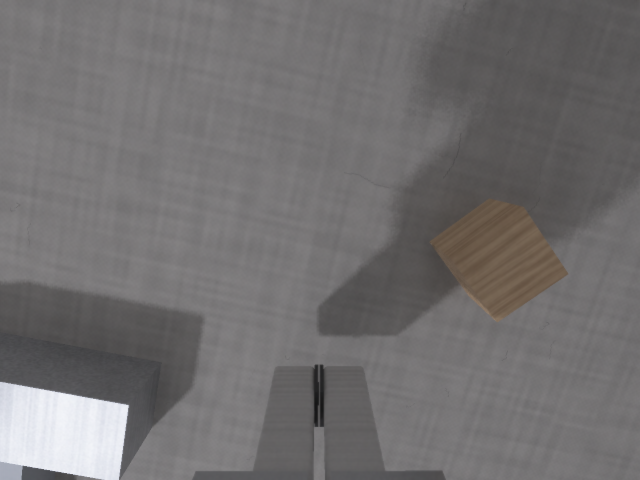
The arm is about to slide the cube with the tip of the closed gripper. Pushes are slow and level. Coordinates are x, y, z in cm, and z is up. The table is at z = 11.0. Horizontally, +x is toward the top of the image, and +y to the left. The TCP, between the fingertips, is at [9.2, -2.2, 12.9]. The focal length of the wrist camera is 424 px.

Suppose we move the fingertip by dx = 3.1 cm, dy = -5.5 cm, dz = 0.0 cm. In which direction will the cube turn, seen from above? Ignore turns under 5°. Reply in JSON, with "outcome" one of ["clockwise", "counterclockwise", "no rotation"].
{"outcome": "counterclockwise"}
